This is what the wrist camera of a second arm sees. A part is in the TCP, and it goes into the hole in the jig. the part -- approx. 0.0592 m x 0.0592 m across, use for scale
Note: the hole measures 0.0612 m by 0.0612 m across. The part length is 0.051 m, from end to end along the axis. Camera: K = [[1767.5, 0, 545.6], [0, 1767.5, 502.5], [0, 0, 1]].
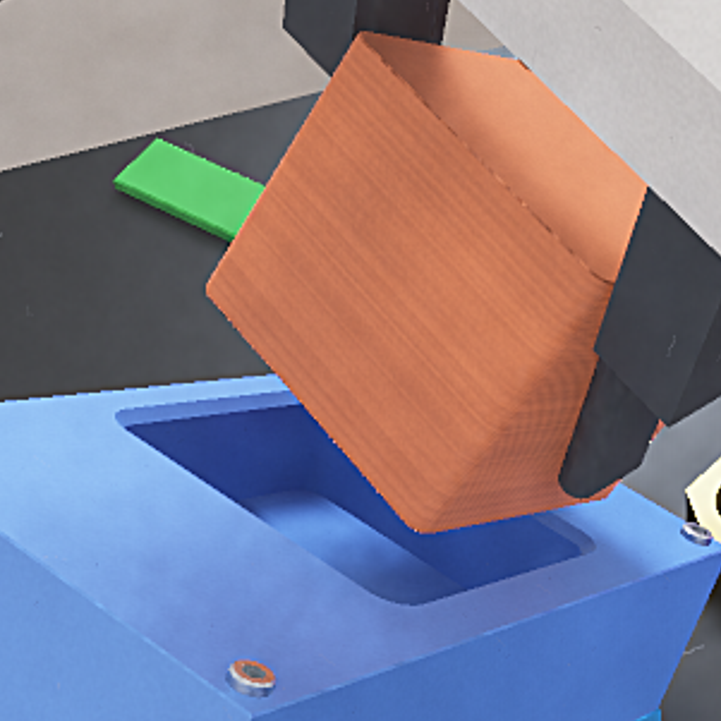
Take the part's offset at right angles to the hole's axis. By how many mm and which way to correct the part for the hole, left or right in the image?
2.8 mm left

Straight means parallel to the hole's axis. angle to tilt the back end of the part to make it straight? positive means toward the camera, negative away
-9°

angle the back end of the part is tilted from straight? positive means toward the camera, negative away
+9°

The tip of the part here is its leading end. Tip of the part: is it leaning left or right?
Left.

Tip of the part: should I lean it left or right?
Right.

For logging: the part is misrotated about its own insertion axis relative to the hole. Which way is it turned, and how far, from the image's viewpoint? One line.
clockwise 3 degrees

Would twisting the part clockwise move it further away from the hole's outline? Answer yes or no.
Yes

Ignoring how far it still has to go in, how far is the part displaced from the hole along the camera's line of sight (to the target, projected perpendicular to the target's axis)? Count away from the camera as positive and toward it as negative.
+8.7 mm
